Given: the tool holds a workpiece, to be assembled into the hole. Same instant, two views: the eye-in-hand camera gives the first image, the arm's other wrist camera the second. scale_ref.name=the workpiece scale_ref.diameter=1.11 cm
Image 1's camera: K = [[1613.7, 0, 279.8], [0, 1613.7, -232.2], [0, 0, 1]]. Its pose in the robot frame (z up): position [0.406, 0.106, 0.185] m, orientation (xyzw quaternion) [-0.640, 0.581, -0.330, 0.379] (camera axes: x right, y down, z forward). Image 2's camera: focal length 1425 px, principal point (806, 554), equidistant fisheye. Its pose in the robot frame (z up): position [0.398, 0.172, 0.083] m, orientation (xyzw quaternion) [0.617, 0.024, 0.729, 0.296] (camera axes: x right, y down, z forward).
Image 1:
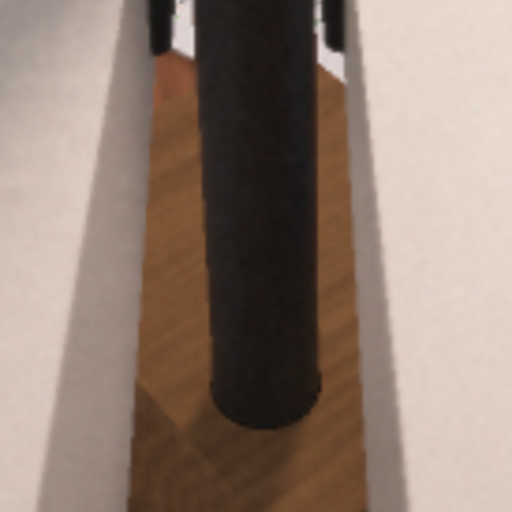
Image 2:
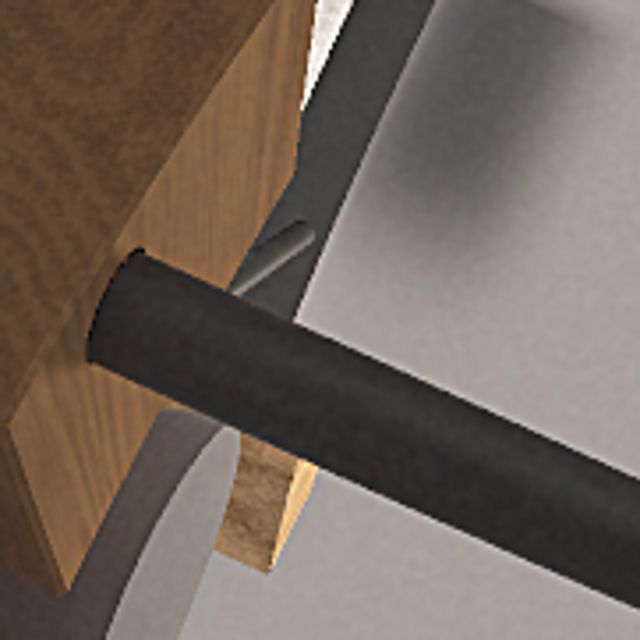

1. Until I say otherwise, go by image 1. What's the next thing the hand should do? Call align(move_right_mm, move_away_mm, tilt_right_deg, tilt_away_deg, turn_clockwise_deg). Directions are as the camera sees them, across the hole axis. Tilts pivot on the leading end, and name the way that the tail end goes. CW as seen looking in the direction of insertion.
align(0.0, 0.2, 0, 0, 0)
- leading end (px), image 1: (265, 382)
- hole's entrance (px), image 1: (265, 382)
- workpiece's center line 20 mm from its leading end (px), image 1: (261, 244)
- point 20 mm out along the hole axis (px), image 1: (261, 244)
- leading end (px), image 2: (117, 307)
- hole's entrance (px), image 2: (116, 306)
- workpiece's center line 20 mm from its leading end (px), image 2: (306, 394)
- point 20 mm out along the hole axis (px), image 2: (306, 392)
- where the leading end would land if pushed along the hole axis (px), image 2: (115, 306)
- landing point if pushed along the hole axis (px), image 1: (265, 383)
